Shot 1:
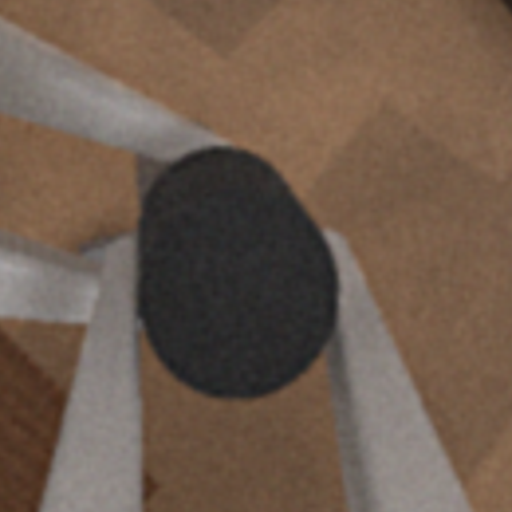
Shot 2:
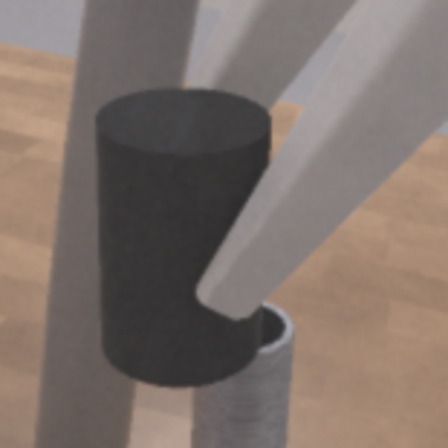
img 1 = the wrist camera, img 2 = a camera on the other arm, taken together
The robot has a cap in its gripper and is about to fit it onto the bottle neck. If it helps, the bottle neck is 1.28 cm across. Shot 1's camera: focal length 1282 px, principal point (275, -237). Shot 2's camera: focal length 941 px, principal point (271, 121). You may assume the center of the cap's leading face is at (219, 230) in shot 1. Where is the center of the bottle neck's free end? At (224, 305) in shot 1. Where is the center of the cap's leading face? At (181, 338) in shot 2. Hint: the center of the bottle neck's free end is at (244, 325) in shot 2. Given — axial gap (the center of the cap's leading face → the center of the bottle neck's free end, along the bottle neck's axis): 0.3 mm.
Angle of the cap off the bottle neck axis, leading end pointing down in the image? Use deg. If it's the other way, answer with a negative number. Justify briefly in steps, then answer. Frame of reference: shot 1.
Leading end at (219, 230)
20 mm back along its center line: (232, 270)
If it were straight, that would be at (235, 273)
The difference has a component of 2.7 px up in the image
At about 10.07 px/mm, that's 2.7 / 10.07 = 0.3 mm
Its back end leans asin(0.3 / 20) = 1° that way, so its leading end points down in the image
=> 1

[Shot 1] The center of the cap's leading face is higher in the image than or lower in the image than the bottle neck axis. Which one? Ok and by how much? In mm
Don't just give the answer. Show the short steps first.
Leading end at (219, 230), bottle neck at (224, 305)
Gap along the axis ≈ 0.3 mm
Pushed straight on, it lands at (219, 229)
Its miss has a component of 76.2 px up in the image
Scale that way ≈ 8.78 px/mm
Offset = 76.2 / 8.78 = 8.7 mm
=> 8.7 mm higher
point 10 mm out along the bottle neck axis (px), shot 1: (231, 330)
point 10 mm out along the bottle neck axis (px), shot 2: (248, 255)
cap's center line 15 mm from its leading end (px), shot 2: (183, 231)
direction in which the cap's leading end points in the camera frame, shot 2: [-0.05, 0.92, 0.38]
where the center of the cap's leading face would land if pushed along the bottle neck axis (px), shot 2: (181, 341)
